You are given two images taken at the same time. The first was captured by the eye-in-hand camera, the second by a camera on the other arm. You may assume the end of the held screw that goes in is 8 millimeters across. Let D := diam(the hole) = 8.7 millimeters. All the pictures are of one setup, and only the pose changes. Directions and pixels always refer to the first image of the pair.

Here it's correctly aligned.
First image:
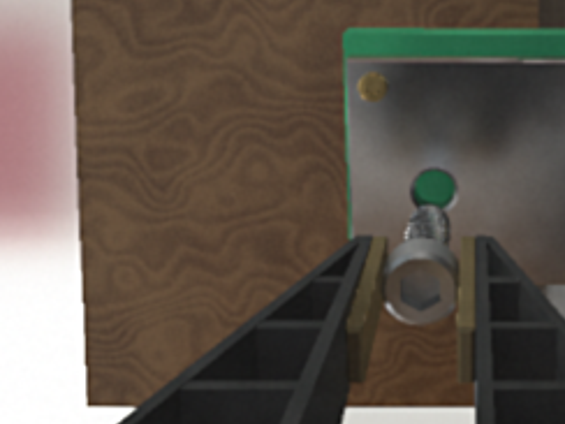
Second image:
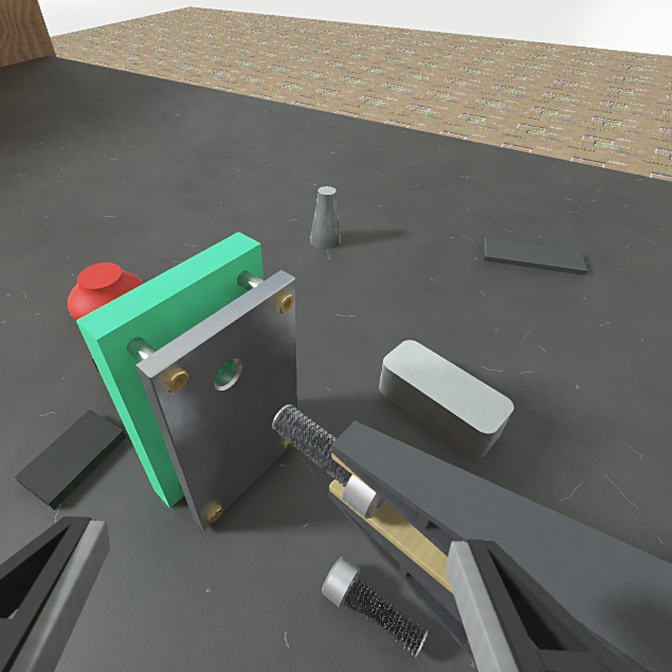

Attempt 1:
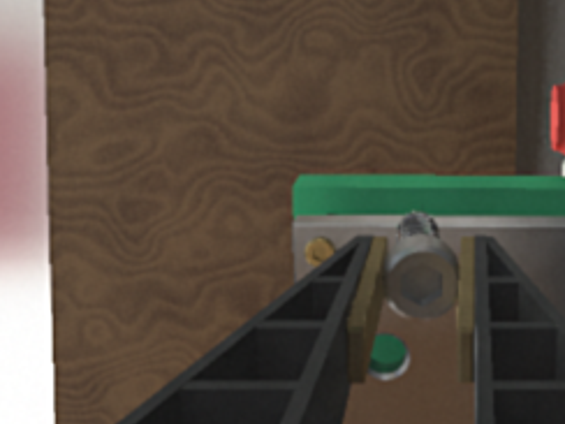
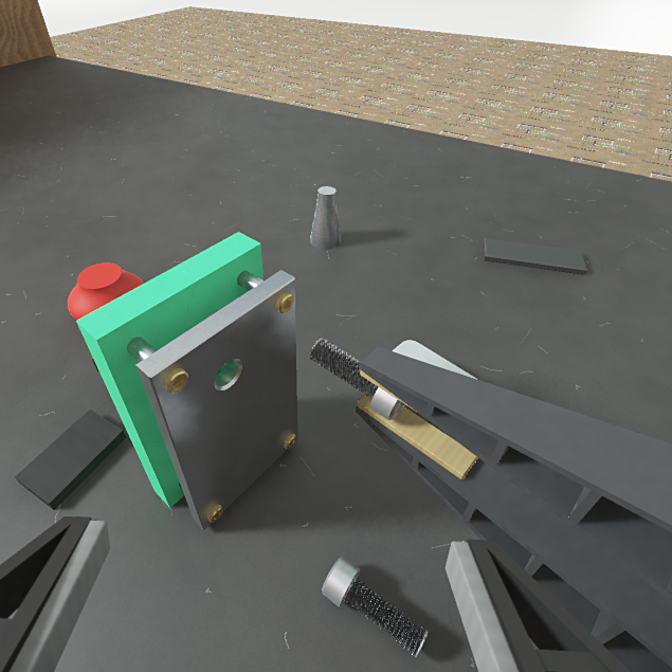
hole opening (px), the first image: (384, 356)
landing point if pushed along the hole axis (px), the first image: (419, 219)
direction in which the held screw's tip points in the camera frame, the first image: [-0.10, -0.17, 0.98]
